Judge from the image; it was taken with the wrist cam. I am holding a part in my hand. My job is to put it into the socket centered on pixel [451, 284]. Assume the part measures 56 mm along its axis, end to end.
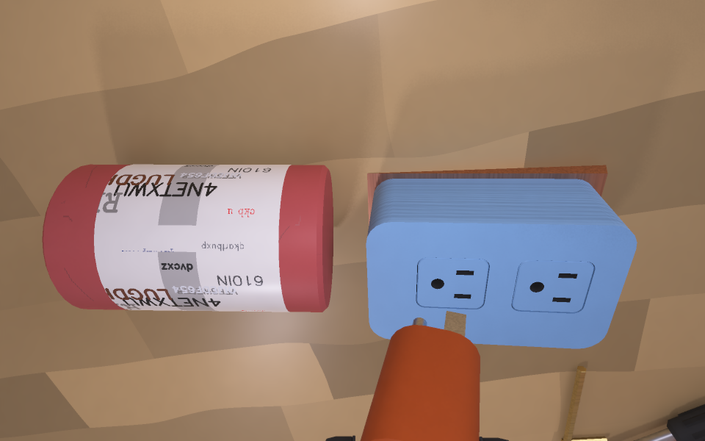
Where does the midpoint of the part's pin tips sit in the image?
(437,326)

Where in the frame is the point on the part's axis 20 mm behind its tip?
(431,368)

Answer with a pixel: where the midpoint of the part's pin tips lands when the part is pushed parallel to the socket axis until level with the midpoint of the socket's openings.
(431,256)

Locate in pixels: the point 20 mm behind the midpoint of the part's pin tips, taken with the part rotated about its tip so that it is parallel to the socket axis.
(441,374)

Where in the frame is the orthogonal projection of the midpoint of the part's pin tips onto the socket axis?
(461,357)

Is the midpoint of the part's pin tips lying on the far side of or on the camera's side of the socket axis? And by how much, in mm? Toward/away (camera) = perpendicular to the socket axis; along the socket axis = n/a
15.3 mm to the camera's side

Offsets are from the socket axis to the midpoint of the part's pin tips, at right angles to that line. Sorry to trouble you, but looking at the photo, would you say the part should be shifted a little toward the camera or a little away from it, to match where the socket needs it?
away

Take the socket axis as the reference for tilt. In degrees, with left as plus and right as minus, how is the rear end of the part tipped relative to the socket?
+8.2°

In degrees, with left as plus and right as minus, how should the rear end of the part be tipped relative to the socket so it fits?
-8.2°

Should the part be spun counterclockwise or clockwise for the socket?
Counterclockwise

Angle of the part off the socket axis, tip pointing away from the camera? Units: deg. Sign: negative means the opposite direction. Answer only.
6.6
